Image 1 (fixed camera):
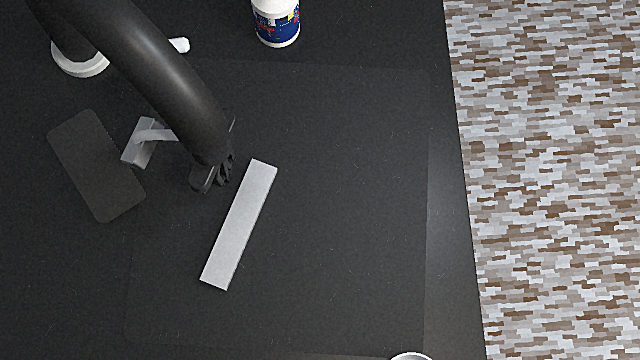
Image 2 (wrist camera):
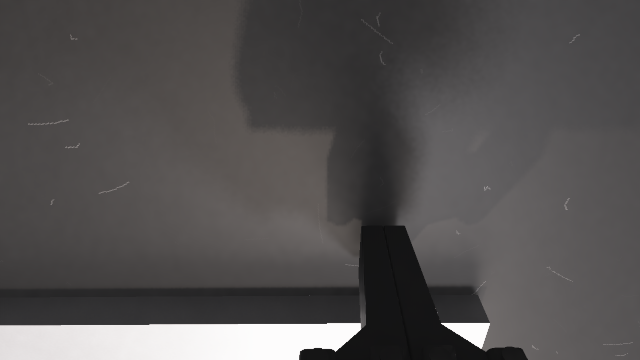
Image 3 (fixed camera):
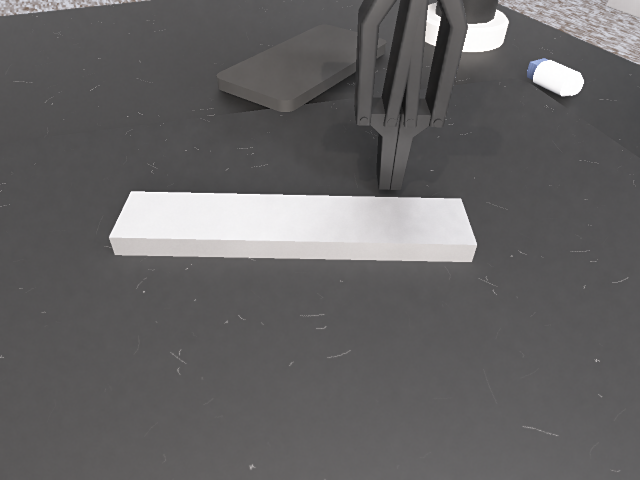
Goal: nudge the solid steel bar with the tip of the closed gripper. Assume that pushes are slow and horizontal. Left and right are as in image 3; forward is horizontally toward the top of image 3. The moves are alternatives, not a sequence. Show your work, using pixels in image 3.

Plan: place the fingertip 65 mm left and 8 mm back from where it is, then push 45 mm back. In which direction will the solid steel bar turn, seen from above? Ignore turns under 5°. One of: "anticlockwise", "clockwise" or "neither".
Center of mass: (295, 225)
Path: (283, 185) to (278, 234)
Looking along the push, its line passes 9 mm right of the center of mass.
Pushing on the right turns it counterclockwise.
Answer: anticlockwise

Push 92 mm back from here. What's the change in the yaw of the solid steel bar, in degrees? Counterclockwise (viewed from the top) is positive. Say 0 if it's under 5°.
Center of mass: (295, 225)
Path: (388, 180) to (407, 289)
Looking along the push, its line passes 56 mm left of the center of mass.
Pushing on the left turns it clockwise.
Answer: -38

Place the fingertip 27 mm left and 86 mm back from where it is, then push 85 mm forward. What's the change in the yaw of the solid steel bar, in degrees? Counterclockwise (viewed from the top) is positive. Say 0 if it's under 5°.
Center of mass: (295, 225)
Path: (352, 279) to (345, 180)
Looking along the push, its line passes 29 mm right of the center of mass.
Pushing on the right turns it counterclockwise.
Answer: 42

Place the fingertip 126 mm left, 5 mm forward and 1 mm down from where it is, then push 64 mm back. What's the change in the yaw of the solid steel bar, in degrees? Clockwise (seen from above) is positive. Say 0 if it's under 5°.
Center of mass: (295, 225)
Path: (187, 172) to (163, 240)
Looking along the push, its line passes 70 mm right of the center of mass.
Pushing on the right turns it counterclockwise.
Answer: -21

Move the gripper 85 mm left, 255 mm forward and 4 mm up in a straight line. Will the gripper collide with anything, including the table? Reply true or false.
Path of the gripper's tip: (388, 180) to (277, 28)
Height above the table: 5 mm to 9 mm
After 123 mm, a finger hits the phone at (317, 84).
Answer: true
